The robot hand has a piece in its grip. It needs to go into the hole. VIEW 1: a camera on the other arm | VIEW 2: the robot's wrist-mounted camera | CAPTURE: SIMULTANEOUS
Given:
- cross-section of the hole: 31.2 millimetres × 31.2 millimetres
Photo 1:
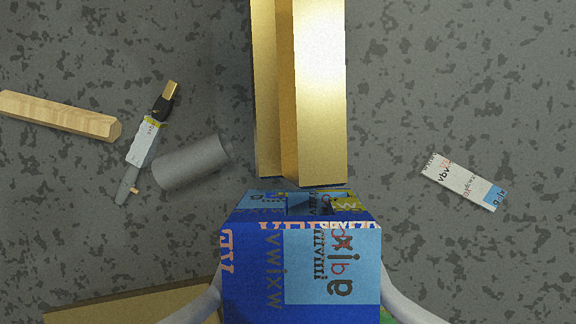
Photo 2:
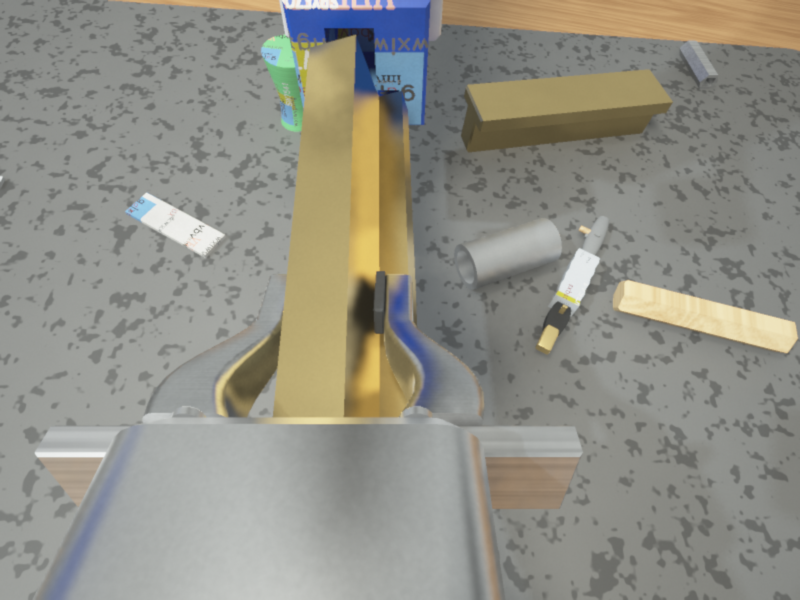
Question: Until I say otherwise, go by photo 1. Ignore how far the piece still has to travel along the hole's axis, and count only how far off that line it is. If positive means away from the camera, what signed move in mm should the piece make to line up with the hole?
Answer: +2.8 mm

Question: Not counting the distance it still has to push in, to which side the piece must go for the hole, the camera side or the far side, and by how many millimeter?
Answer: To the far side, 2.8 mm.

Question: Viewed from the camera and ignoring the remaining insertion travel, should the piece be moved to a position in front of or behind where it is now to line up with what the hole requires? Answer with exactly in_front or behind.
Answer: behind
